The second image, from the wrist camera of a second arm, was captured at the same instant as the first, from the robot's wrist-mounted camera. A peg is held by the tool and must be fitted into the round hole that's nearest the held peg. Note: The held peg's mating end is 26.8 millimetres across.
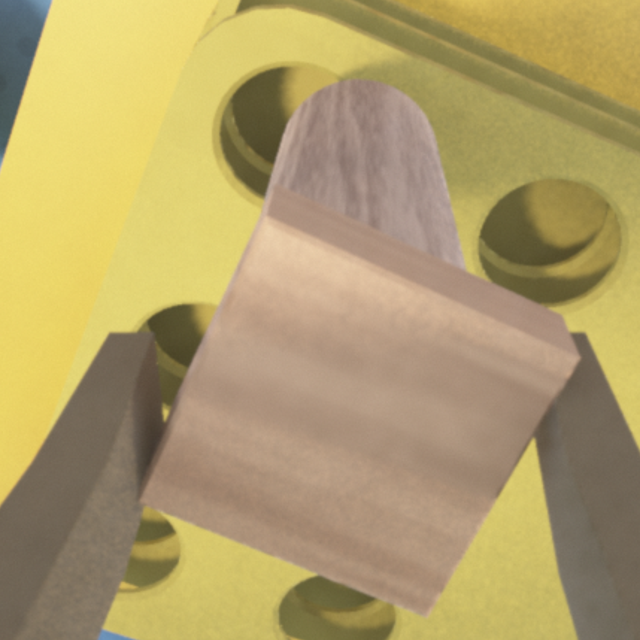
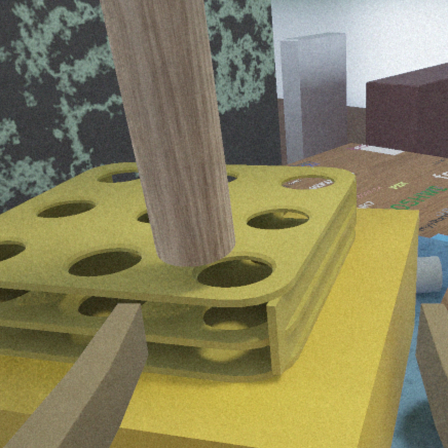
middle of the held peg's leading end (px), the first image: (359, 157)
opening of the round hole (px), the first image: (294, 141)
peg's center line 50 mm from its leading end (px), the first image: (356, 249)
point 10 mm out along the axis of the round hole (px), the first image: (290, 162)
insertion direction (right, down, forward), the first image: [0.00, -0.49, 0.87]
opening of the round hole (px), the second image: (234, 268)
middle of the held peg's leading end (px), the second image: (196, 245)
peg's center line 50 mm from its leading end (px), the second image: (170, 97)
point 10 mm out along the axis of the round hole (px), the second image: (231, 242)
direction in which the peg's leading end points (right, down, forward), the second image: [0.05, 0.81, 0.58]
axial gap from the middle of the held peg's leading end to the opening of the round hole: 10.8 mm
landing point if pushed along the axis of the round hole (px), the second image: (200, 273)
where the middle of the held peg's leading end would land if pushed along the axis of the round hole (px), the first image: (360, 135)

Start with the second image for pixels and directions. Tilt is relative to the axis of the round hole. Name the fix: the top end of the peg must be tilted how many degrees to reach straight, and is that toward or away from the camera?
8 degrees away from the camera

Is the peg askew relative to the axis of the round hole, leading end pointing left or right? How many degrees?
right, 1°

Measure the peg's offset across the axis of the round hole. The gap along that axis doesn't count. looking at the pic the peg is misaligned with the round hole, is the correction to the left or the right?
to the right

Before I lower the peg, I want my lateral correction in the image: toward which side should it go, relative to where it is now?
The right.

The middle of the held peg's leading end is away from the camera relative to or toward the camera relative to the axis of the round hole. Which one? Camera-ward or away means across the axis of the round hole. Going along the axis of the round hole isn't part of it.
toward
